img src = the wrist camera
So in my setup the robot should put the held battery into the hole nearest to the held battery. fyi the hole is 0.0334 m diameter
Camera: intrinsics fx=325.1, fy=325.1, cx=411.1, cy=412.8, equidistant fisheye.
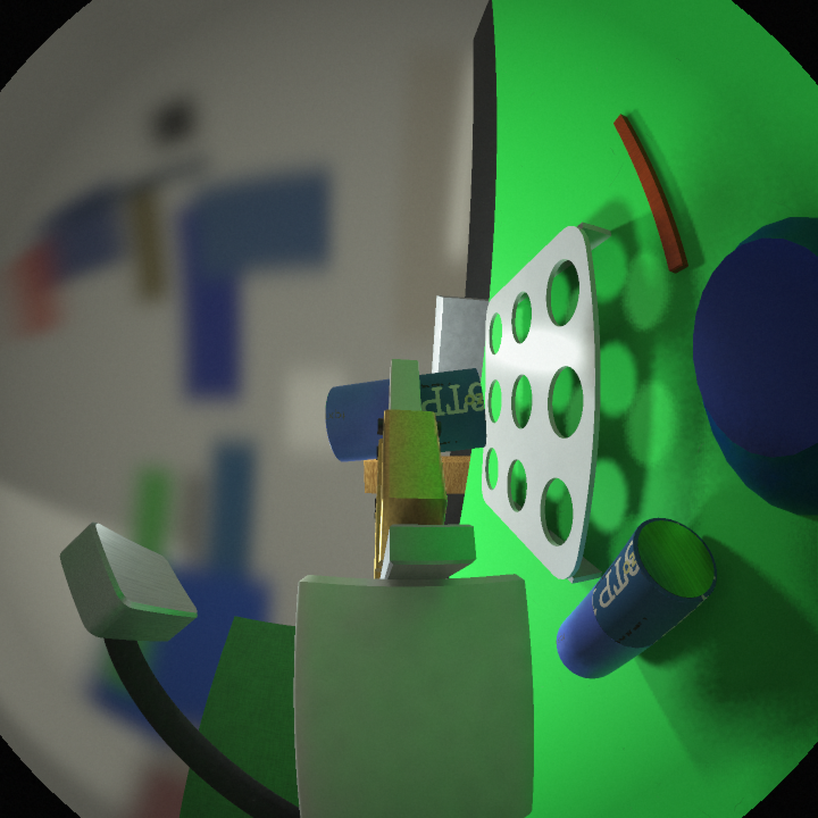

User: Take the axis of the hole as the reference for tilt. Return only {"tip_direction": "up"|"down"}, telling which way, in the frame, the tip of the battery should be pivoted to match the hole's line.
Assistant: {"tip_direction": "down"}
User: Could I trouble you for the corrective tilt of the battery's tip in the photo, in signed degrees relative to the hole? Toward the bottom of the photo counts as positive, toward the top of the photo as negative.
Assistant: +8°
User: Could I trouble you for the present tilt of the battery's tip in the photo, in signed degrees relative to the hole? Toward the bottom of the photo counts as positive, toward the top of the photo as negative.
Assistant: -8°
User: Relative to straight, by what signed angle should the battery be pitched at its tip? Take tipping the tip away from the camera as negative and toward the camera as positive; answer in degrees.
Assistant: -10°
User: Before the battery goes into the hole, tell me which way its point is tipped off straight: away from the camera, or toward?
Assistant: Toward
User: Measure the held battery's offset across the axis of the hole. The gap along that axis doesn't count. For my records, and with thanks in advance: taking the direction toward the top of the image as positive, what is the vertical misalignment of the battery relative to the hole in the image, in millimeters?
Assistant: -3.5 mm
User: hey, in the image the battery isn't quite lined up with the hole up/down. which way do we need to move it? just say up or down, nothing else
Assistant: up
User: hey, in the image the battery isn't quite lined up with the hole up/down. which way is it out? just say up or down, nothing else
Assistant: down
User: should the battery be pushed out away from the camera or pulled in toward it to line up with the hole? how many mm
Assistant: pushed out away from the camera, 3.1 mm
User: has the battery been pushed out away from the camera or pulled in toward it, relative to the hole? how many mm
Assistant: pulled in toward the camera, 3.1 mm
